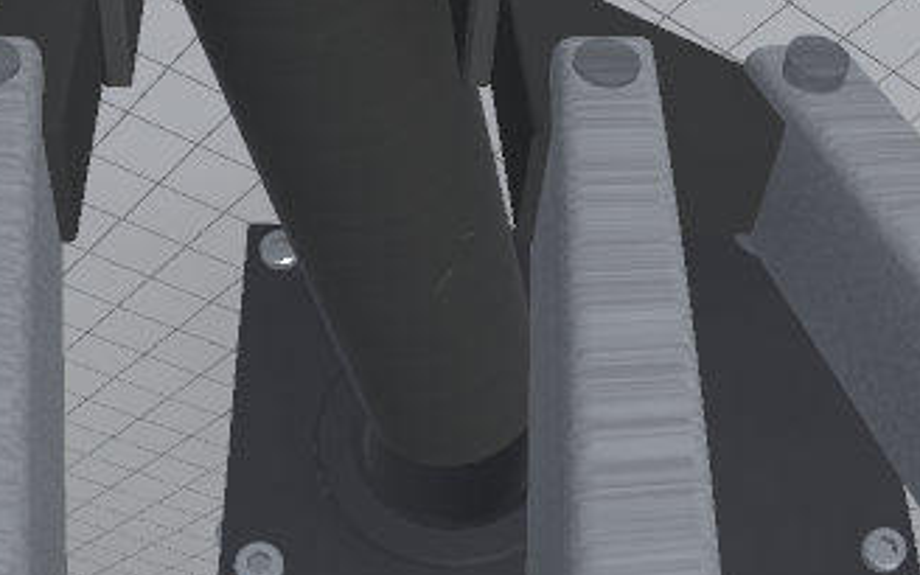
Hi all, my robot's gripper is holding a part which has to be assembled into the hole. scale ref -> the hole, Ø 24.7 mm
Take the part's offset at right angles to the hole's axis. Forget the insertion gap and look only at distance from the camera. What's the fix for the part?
Move it toward the camera.
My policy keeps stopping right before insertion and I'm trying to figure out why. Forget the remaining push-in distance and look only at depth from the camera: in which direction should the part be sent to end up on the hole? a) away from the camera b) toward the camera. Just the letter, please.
b
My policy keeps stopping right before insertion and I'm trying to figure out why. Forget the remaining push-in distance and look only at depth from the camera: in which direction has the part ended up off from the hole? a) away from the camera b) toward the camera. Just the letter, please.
a
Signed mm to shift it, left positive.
-0.6 mm
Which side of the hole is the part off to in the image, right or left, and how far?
Left, 0.6 mm
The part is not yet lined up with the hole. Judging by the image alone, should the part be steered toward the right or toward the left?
Toward the right
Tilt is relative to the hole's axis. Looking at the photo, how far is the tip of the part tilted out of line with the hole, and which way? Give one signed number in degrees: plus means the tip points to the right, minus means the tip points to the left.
13°
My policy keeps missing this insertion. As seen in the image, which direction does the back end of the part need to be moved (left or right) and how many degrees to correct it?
Right, 13 degrees
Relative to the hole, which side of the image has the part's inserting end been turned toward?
Right
